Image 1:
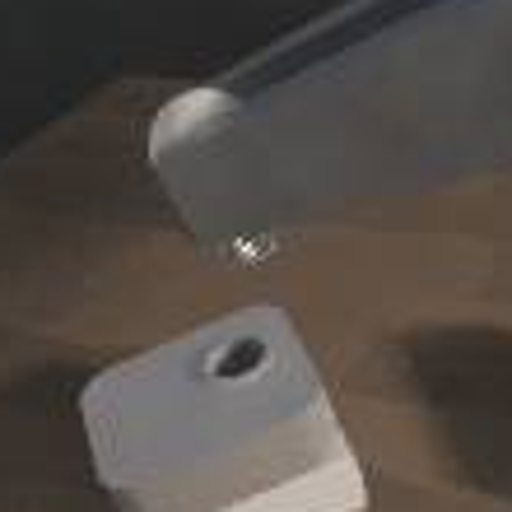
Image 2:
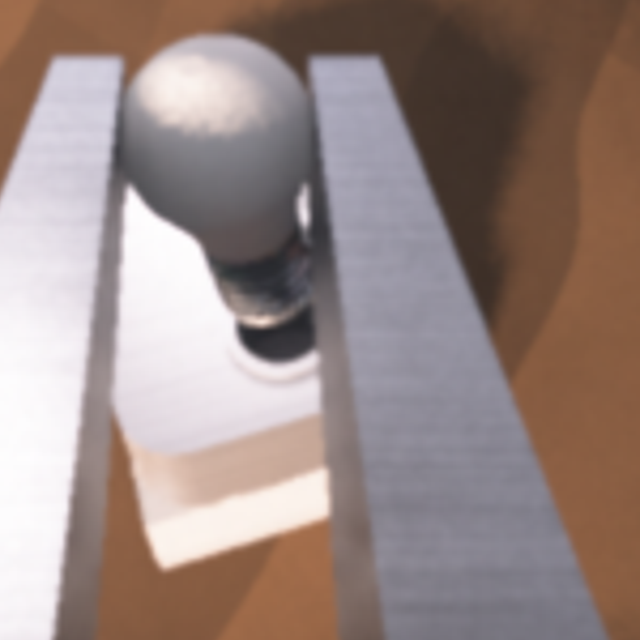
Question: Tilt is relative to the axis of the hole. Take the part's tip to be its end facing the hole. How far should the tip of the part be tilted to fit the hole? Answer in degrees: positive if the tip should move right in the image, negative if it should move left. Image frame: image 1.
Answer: -3°
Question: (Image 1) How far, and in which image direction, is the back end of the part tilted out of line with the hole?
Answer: 3° to the left
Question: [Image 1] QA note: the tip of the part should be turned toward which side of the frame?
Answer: Left
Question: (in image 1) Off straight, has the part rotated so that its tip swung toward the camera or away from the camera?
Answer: Away from the camera
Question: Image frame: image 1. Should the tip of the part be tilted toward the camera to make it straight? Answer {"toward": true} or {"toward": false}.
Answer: {"toward": true}
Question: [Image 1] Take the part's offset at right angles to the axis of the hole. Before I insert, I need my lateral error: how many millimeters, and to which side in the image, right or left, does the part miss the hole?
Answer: 10.4 mm, right
